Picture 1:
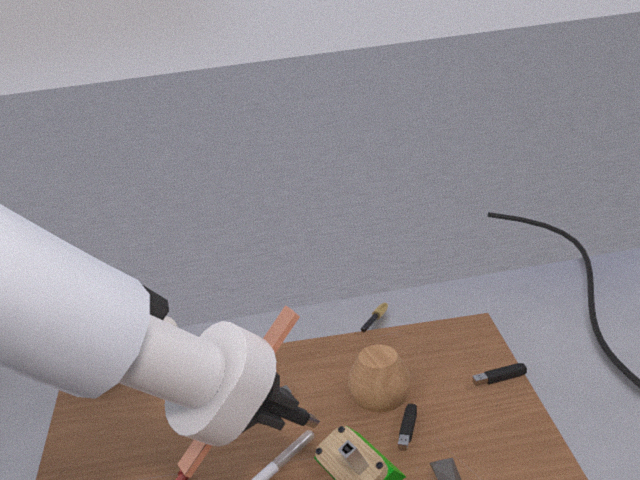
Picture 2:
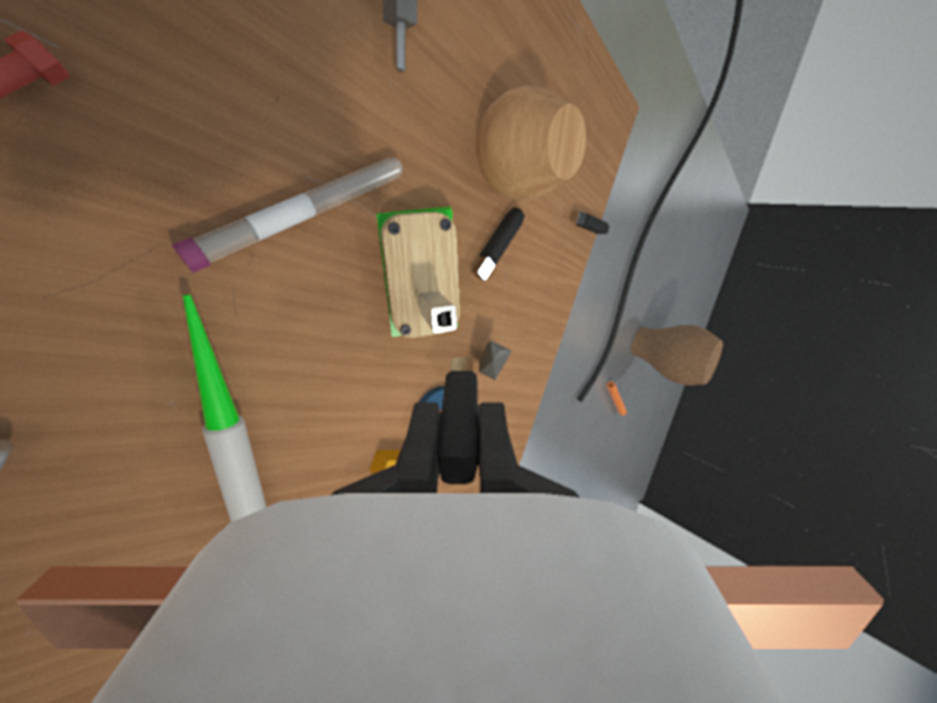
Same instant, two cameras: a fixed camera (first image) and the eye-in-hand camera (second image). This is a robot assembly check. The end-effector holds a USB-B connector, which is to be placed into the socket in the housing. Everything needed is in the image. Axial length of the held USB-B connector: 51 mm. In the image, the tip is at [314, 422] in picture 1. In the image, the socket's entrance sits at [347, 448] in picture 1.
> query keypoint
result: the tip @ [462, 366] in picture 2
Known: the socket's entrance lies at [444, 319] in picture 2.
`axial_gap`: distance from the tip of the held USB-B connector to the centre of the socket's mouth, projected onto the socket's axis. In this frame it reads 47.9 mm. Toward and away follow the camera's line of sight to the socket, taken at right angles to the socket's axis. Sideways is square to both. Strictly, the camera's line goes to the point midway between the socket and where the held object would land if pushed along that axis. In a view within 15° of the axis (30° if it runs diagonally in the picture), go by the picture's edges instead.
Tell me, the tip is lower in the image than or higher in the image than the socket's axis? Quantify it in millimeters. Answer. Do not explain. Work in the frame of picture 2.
0 mm
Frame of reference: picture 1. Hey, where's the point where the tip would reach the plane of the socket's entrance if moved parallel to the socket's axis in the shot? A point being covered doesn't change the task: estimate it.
[340, 455]
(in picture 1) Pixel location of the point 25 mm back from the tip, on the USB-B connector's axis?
[292, 413]
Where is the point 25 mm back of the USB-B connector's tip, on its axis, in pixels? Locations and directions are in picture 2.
[460, 406]
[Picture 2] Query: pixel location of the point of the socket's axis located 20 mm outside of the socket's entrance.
[457, 334]
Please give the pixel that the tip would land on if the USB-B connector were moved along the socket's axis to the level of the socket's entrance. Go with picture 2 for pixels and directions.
[428, 321]
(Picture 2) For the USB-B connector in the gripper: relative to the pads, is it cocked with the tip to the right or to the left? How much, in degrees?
0°
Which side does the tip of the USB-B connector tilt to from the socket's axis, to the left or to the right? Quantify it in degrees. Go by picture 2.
20° right
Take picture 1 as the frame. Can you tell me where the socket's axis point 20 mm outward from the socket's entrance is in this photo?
[337, 435]
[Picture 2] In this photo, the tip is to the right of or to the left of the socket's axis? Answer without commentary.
Left
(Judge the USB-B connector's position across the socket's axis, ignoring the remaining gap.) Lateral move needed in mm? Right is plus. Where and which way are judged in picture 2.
8 mm
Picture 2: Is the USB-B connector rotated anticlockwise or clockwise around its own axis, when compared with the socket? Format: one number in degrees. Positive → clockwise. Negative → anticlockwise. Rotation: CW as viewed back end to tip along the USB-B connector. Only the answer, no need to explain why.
2
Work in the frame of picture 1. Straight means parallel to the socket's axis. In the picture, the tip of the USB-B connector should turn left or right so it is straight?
left
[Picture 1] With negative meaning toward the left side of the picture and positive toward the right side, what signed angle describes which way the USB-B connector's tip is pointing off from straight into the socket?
+20°
